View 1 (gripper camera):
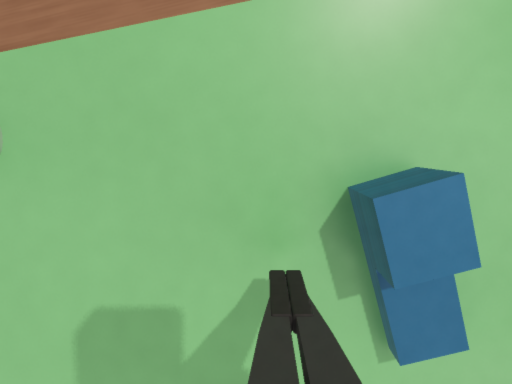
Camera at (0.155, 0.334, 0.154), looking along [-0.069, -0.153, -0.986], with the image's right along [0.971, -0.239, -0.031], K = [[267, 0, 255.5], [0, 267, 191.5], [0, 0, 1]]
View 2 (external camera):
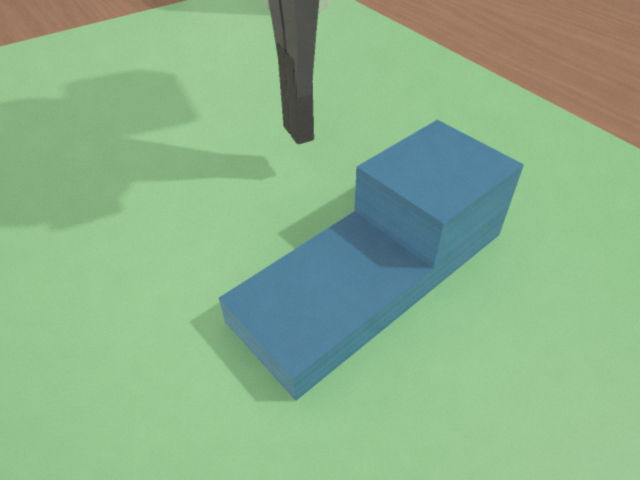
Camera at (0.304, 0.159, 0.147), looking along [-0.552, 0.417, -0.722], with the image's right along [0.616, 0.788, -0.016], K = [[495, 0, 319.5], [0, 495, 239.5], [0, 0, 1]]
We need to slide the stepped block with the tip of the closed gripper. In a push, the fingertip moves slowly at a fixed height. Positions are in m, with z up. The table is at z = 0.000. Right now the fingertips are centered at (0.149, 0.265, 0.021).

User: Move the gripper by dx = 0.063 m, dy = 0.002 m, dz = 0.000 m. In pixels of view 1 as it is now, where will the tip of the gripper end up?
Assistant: (404, 248)

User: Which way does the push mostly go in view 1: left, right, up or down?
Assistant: right

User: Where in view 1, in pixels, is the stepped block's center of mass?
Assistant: (410, 253)

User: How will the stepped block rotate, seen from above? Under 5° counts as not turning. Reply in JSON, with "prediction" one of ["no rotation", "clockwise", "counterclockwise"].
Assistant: {"prediction": "clockwise"}

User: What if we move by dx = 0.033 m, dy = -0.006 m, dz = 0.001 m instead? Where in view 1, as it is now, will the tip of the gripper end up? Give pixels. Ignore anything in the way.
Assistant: (350, 274)

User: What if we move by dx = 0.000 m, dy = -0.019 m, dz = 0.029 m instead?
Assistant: (299, 349)

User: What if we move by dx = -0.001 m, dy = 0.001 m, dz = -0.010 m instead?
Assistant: (281, 267)
